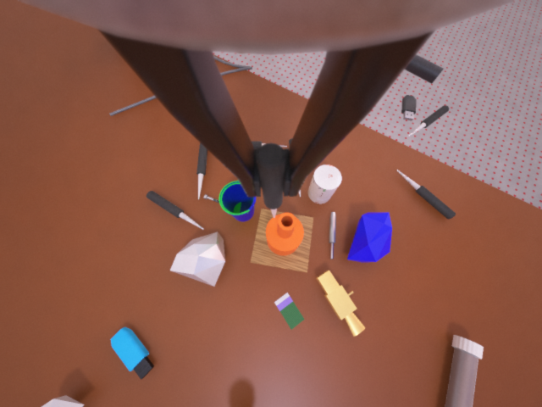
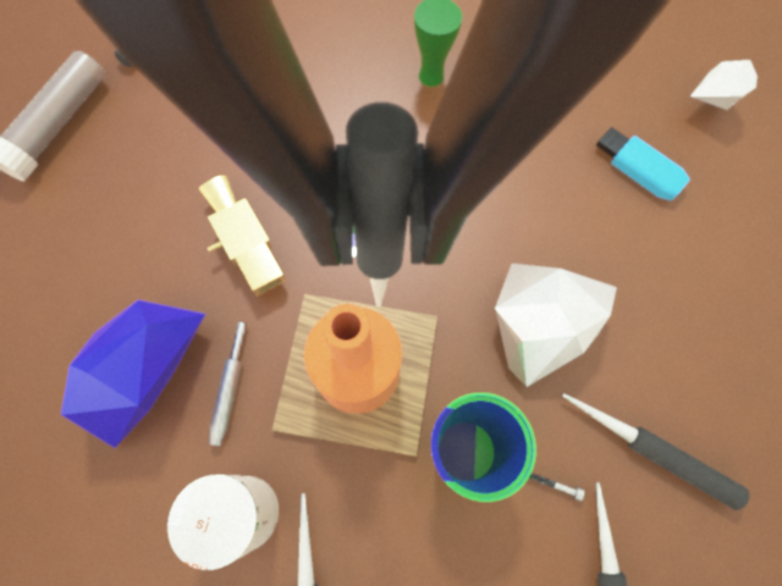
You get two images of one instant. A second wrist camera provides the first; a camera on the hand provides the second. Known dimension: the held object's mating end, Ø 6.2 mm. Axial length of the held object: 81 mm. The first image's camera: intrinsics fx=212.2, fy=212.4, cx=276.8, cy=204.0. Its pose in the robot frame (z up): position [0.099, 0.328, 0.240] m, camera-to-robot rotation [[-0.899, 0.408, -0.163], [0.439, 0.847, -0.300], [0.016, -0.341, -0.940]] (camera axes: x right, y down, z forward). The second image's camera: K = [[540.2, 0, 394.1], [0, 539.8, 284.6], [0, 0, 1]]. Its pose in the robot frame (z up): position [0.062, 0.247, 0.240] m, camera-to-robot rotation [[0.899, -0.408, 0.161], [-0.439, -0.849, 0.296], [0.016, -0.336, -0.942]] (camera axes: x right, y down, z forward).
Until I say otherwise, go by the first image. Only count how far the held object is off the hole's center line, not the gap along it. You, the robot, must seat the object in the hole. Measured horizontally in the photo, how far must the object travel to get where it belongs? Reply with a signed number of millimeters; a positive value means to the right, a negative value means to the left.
+10 mm
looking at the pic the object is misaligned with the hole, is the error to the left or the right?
to the left
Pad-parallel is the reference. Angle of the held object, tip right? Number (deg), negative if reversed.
+1.0
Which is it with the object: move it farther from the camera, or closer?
Move it farther from the camera, 3 mm.
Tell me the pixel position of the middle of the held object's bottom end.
(274, 217)
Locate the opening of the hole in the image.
(287, 221)
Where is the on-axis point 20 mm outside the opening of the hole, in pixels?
(288, 213)
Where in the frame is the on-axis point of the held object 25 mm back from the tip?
(273, 205)
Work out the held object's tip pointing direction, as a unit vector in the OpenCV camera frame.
[0.00, 0.33, 0.94]
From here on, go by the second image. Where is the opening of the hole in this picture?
(346, 326)
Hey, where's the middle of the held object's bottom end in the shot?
(378, 305)
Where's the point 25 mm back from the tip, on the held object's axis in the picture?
(379, 272)
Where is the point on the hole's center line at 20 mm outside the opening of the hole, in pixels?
(341, 306)
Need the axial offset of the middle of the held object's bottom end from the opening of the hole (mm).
16
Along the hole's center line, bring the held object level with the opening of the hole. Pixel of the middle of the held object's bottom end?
(379, 321)
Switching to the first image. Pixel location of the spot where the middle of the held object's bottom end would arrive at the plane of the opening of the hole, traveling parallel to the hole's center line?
(274, 223)
